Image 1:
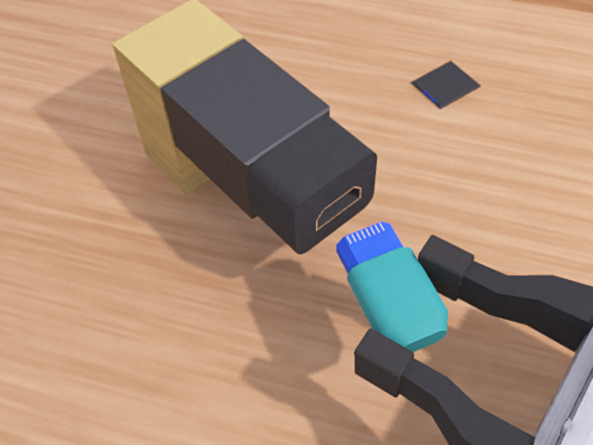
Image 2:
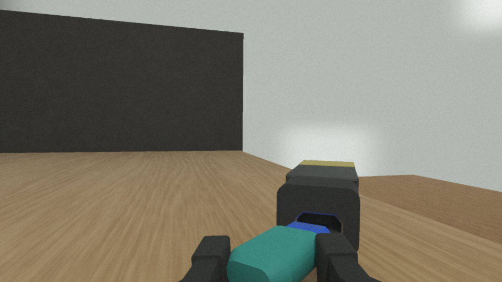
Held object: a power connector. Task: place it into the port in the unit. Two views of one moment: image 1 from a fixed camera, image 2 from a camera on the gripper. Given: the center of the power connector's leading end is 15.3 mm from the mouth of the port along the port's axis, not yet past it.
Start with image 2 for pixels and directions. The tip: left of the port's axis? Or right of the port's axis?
Left
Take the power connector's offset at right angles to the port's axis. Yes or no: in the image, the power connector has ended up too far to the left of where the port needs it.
Yes
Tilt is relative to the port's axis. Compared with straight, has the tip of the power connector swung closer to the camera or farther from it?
closer
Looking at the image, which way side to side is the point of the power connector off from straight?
Right
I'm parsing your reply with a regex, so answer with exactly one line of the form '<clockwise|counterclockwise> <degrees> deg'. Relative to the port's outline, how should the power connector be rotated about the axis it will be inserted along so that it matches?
clockwise 3 deg
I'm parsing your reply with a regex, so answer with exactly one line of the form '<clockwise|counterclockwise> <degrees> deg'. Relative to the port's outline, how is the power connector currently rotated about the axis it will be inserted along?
counterclockwise 3 deg
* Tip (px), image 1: [362, 234]
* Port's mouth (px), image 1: [338, 206]
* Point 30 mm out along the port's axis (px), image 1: [397, 256]
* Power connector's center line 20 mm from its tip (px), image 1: [387, 279]
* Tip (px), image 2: [310, 233]
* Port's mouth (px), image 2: [318, 223]
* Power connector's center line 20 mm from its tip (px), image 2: [287, 249]
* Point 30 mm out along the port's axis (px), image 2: [312, 247]
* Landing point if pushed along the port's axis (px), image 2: [313, 222]
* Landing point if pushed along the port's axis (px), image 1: [334, 209]
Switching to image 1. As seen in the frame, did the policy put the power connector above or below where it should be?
Below
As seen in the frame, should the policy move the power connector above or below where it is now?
Above
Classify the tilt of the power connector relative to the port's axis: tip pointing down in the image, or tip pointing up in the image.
Up
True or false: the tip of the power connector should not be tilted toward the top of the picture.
True
